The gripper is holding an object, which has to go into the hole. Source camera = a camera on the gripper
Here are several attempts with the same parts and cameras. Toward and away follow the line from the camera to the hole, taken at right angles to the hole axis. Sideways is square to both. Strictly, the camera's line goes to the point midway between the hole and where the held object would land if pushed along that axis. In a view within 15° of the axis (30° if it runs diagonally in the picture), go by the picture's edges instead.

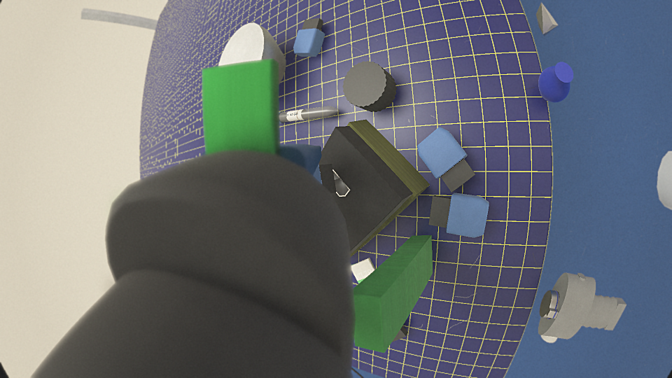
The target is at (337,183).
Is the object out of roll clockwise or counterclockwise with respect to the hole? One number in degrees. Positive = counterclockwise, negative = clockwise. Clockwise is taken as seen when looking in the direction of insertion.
-34
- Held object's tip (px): (329,178)
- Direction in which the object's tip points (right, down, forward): [0.74, -0.11, 0.66]

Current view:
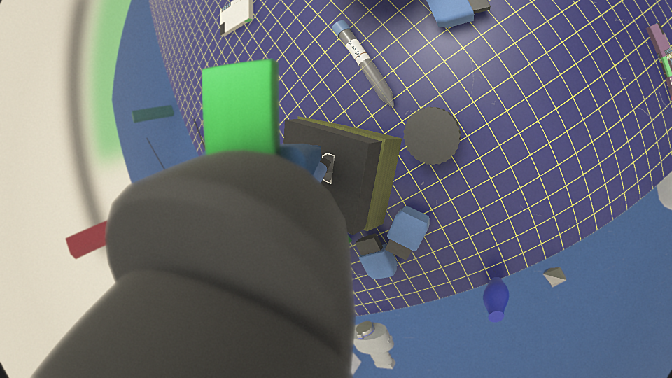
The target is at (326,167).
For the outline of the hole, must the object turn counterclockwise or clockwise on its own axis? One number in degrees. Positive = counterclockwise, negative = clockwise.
21
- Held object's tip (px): (320,169)
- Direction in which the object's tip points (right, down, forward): [0.38, -0.40, 0.83]

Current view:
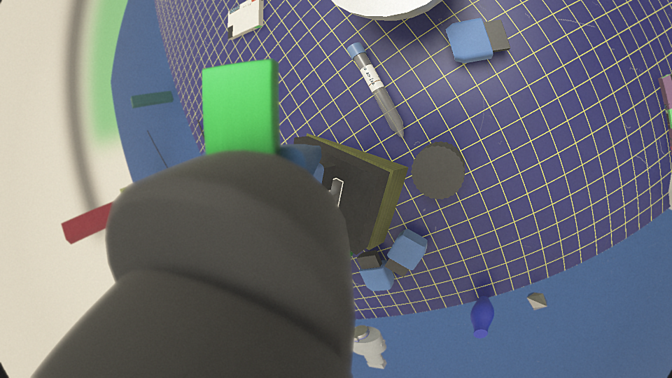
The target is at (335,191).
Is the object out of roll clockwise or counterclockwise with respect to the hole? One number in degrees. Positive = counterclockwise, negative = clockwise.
-4
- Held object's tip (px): (328,174)
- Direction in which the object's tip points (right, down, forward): [0.70, -0.23, 0.67]

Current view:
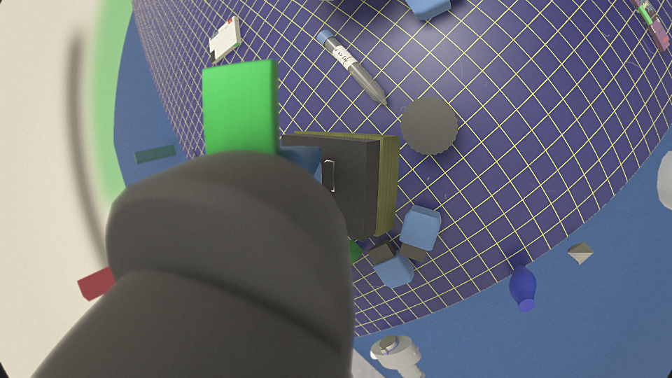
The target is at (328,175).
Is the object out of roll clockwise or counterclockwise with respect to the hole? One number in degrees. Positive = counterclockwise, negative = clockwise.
0
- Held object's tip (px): (327,175)
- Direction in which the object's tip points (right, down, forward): [0.66, -0.21, 0.72]

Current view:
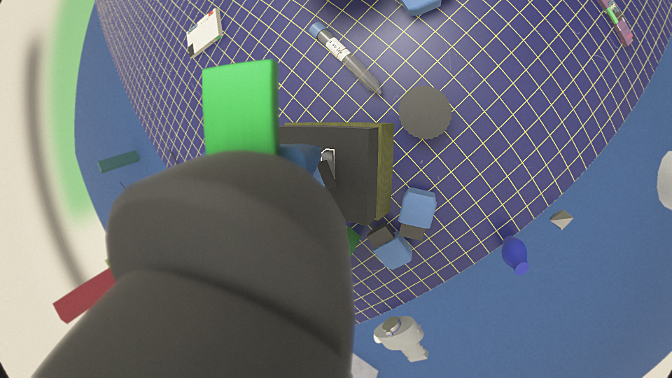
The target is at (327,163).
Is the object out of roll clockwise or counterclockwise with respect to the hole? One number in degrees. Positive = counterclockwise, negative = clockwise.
29
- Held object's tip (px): (327,175)
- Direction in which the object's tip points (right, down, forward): [0.66, -0.21, 0.72]

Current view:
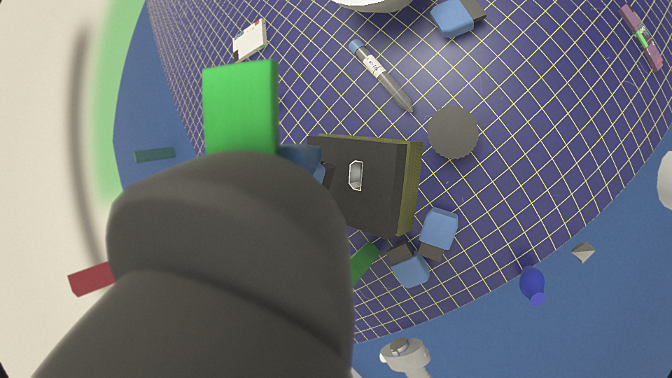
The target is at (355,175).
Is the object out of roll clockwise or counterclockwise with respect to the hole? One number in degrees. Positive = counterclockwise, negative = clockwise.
-22
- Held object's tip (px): (327,175)
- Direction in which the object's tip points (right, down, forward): [0.66, -0.21, 0.72]

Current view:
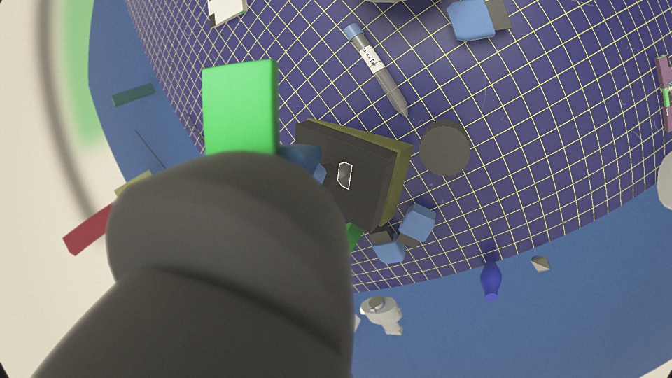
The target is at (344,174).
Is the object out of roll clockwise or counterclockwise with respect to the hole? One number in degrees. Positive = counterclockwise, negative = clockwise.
-14
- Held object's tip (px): (327,175)
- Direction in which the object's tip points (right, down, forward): [0.66, -0.21, 0.72]

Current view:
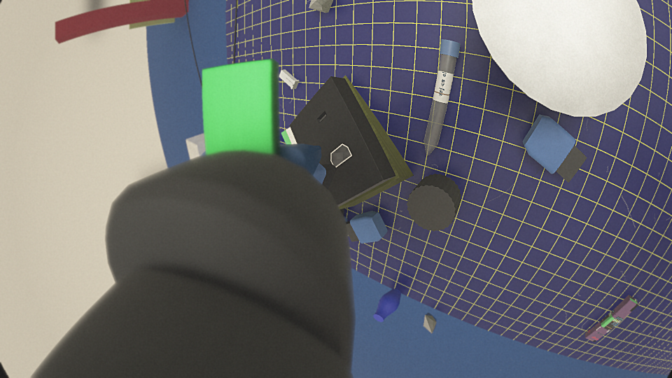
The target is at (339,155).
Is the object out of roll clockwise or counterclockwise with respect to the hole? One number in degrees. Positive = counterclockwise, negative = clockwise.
27
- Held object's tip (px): (327,175)
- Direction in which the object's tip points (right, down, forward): [0.66, -0.21, 0.72]
